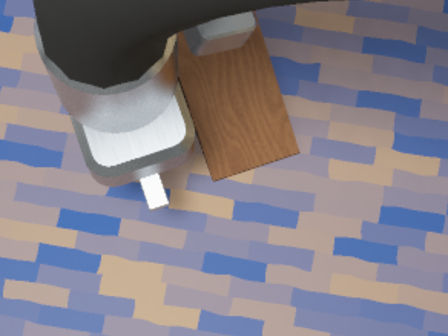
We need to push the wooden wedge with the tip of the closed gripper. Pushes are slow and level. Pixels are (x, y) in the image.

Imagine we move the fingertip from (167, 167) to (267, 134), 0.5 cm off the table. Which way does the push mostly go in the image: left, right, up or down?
right

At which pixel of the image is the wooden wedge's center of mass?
(226, 79)

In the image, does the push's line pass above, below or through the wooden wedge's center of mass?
Below it

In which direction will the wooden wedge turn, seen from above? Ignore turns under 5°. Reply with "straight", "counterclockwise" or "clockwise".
counterclockwise
